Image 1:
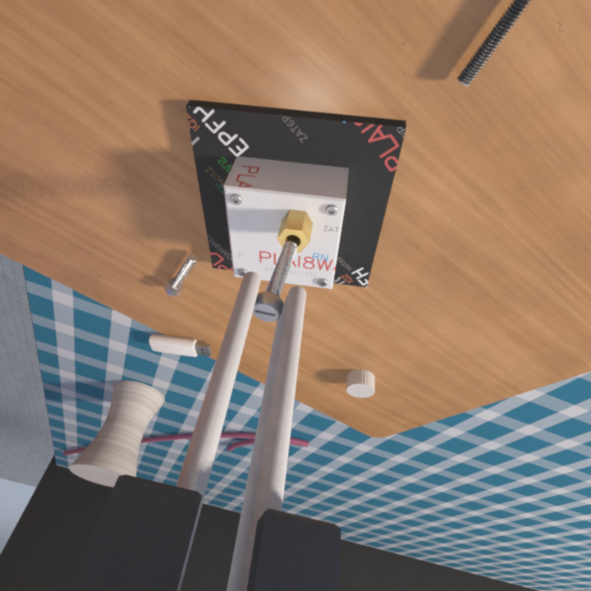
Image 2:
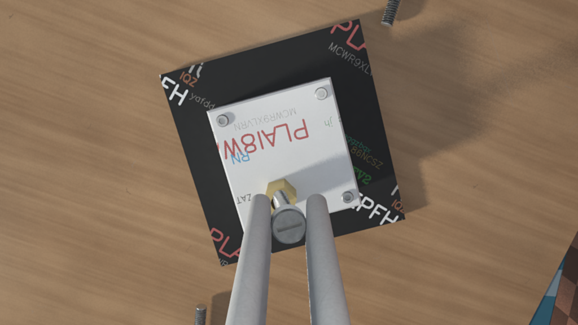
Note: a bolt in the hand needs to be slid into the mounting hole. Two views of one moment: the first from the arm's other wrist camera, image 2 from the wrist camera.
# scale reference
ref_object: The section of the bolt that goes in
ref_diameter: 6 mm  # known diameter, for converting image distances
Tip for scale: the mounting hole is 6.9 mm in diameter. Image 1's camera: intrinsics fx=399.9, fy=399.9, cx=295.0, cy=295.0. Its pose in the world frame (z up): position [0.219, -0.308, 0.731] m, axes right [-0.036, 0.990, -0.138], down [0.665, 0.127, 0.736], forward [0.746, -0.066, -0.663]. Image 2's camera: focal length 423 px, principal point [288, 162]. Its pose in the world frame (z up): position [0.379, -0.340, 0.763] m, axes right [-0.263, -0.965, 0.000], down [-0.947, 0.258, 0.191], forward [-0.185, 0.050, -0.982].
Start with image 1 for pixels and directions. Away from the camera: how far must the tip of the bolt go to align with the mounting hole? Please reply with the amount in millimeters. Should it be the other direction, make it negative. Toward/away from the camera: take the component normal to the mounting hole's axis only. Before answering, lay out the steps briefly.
Image 1: leading end at [290, 246], mounting hole at [293, 241]
Image 2: leading end at [279, 196], mounting hole at [279, 203]
Let g be the gap along the axis, d the offset away from image 1's camera, and s the offset to the right in image 1
s ≈ -0.5 mm
In image 1 it looks 2.3 mm out along the axis: 0.66 g + 0.76 d = 2.3
In image 2 it looks -2.5 mm out along the axis: 0.29 g - 0.94 d + 0.2 s = -2.5
Solving: g = 0.4 mm, d = 2.7 mm
Final answer: -2.7
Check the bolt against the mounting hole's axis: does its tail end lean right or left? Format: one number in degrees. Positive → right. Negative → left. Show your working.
Leading end at [290, 246]
30 mm back along its center line: [271, 295]
If it were straight, that would be at [279, 296]
The difference has a component of 7.7 px left
At about 2.57 px/mm, that's 7.7 / 2.57 = 3.0 mm
Its tail end leans asin(3.0 / 30) = 6° that way, so its leading end points right
Final answer: -6
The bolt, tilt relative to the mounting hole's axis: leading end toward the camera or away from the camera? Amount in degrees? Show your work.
If it were straight, the bolt would be seen about 42° from end-on
It's seen about 43° from end-on
Its tail end leans 43 - 42 = 1° away from the camera, so its leading end points toward the camera
Final answer: 1° toward
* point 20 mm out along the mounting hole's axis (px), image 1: [286, 273]
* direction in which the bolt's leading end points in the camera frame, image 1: [0.24, -0.72, 0.65]
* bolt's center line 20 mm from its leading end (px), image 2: [284, 210]
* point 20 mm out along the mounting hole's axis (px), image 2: [278, 219]
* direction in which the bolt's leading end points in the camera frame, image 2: [-0.10, -0.16, 0.98]
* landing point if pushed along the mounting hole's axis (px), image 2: [279, 196]
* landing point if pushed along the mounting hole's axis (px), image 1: [290, 245]
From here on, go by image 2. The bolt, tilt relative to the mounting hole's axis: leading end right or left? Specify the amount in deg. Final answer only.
5° left
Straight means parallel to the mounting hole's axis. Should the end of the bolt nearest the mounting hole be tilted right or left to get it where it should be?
right
